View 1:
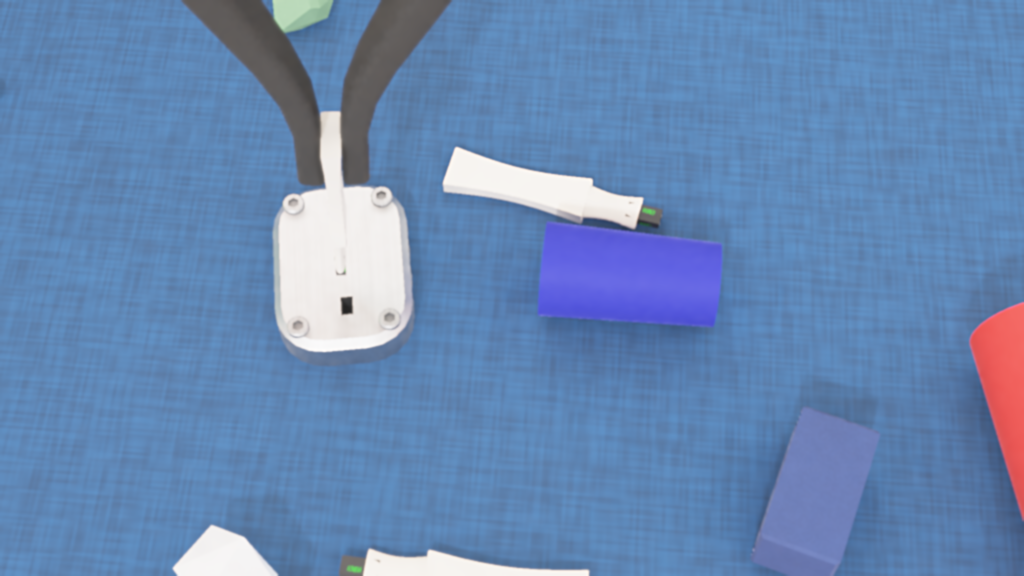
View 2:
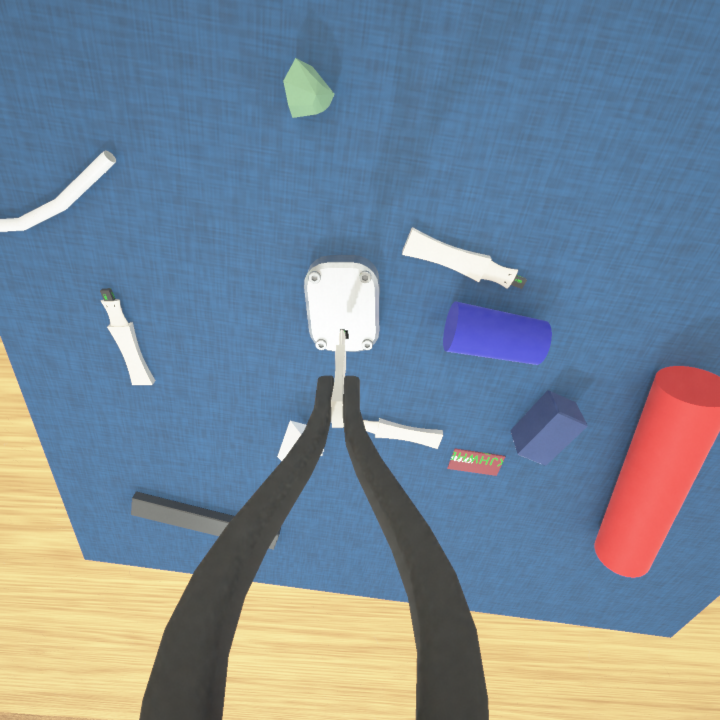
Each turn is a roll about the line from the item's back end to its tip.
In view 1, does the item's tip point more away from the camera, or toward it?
away
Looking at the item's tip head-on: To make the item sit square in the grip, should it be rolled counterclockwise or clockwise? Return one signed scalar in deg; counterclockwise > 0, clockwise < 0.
0
